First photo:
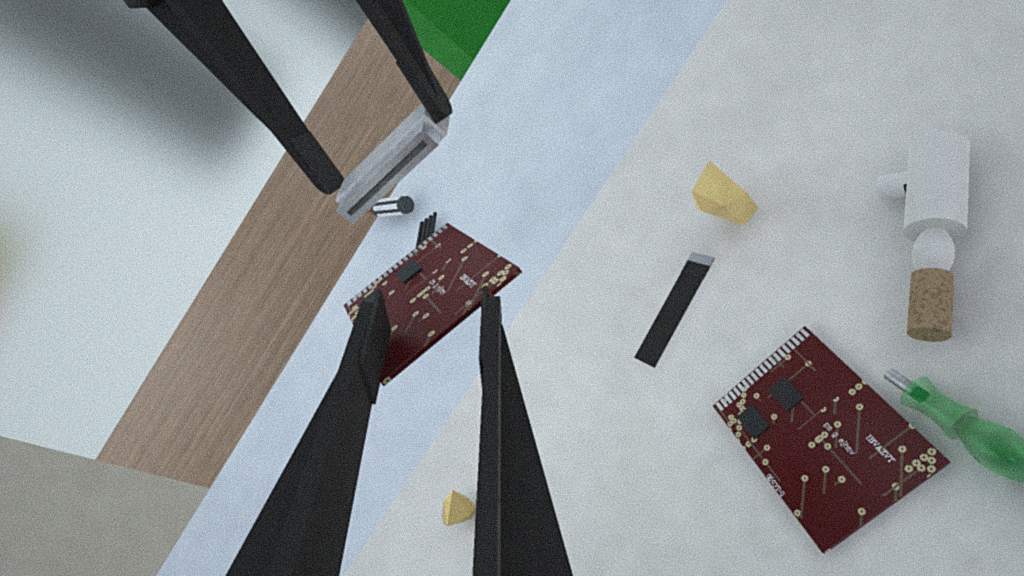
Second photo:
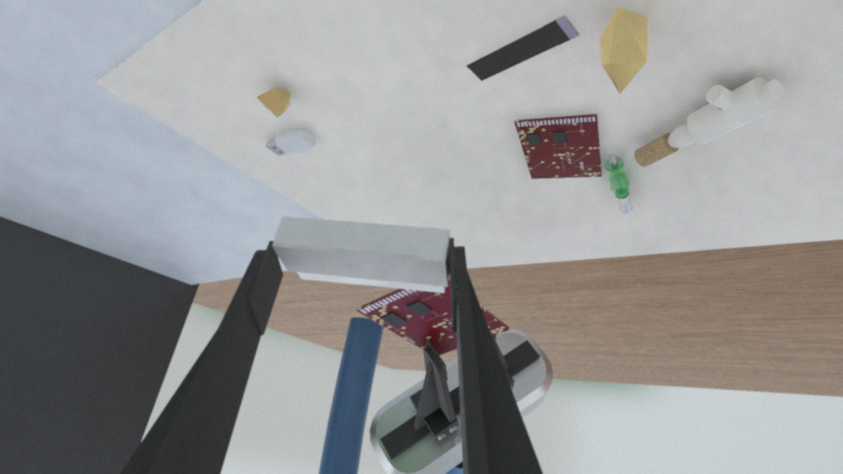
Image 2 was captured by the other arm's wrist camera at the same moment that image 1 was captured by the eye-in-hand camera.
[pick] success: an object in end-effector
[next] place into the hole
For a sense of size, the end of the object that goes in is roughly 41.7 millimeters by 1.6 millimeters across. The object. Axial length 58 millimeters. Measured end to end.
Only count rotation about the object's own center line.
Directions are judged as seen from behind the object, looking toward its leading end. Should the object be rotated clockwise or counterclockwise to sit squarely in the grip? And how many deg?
clockwise, 32°
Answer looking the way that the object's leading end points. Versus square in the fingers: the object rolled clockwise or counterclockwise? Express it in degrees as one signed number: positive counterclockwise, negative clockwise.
32
